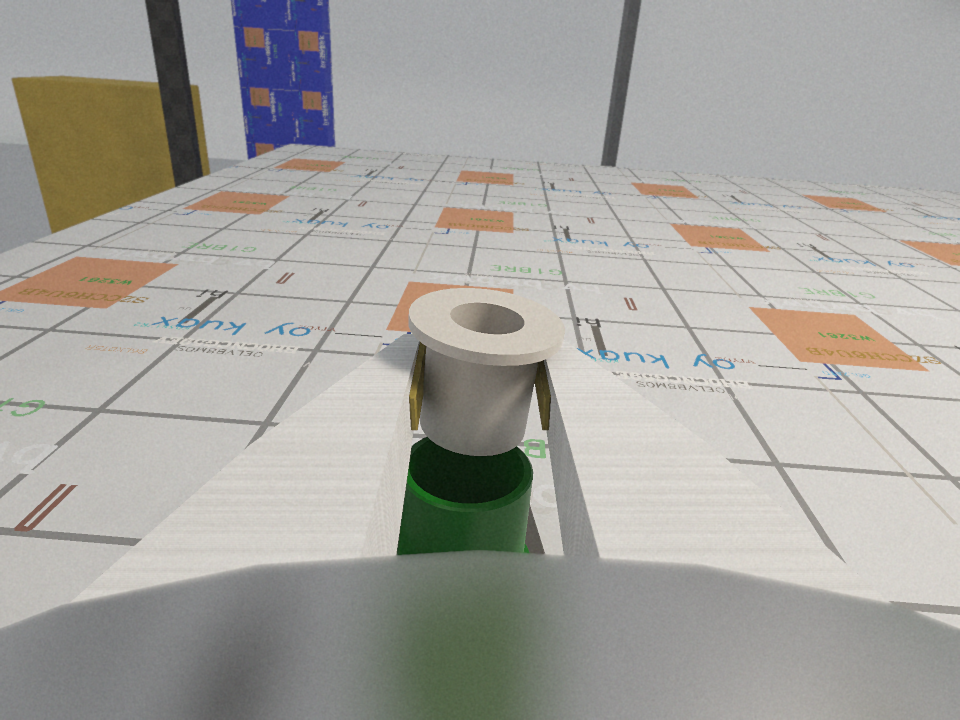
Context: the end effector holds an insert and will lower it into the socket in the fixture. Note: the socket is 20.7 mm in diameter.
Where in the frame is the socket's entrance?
[466, 465]

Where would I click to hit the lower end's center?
[472, 423]

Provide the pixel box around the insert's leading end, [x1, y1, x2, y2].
[419, 395, 524, 455]

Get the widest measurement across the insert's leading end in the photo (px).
106 px

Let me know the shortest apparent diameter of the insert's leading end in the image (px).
59 px

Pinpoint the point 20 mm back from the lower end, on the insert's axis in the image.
[485, 330]

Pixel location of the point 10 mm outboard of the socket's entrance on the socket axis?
[469, 418]

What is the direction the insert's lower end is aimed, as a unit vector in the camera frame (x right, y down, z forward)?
[-0.12, 0.88, 0.46]

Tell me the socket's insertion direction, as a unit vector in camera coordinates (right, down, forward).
[-0.06, 0.89, 0.45]

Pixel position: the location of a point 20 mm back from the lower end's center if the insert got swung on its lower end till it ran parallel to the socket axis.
[478, 328]

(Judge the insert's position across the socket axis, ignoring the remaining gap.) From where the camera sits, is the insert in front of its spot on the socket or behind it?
behind

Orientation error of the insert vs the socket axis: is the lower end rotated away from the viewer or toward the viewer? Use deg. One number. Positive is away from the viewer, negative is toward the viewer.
1.1

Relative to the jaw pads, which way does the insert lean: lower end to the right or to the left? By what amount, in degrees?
left, 7.0°

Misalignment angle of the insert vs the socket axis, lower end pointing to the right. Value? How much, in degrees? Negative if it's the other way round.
-3.5

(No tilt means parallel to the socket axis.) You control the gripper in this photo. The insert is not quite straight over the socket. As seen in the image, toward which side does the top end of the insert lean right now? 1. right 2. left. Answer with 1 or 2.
1

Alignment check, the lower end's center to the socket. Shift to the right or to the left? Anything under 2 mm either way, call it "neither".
neither

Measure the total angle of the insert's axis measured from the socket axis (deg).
3.7°
